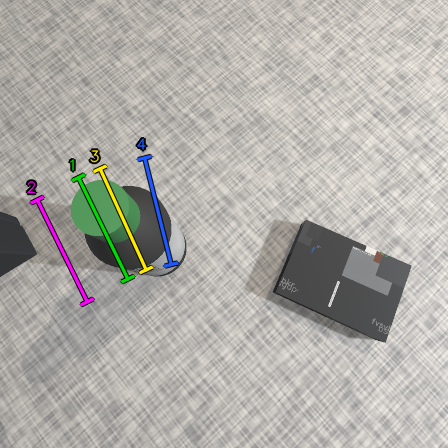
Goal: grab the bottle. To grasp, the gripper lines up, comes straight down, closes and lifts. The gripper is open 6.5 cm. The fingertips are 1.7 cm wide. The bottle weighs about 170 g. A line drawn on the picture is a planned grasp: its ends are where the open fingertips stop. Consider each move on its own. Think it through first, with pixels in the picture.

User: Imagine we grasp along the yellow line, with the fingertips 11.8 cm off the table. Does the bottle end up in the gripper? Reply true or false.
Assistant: Open fingertips: [100, 168] and [146, 269]
Way in: clear.
The fingers overlap it by 2.6 cm from their tips.
Width at the pads: 3.0 cm
Once gripped, the pads press on it about 30° from head-on.
Weight: about 170 g
Center of mass: [142, 236], 0.3 cm horizontally from the middle of where it's gripped
The pads can hold that.
Answer: true

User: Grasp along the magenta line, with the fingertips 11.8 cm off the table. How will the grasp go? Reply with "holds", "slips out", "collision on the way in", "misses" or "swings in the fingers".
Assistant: Open fingertips: [37, 200] and [87, 301]
Way in: clear.
Between the pads: nothing. They close 1.0 cm to the side of it.
Answer: misses
